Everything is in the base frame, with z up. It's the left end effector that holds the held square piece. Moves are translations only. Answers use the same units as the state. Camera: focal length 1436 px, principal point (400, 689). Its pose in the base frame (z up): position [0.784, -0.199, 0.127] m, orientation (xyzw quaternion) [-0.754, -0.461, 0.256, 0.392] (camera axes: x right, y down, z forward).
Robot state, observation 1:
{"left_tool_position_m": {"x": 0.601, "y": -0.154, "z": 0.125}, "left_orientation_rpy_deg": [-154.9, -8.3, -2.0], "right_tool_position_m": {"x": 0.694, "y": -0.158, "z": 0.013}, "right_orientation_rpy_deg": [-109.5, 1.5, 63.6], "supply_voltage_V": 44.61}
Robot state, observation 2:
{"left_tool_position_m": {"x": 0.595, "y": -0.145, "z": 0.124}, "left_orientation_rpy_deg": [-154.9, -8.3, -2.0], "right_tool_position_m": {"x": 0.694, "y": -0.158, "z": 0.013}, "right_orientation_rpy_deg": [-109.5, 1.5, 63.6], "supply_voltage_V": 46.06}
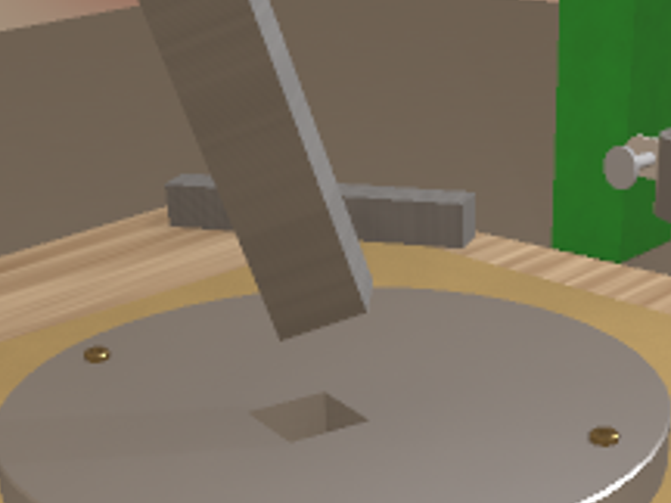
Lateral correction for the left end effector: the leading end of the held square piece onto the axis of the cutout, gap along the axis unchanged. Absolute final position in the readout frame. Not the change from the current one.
{"x": 0.592, "y": -0.148, "z": 0.124}
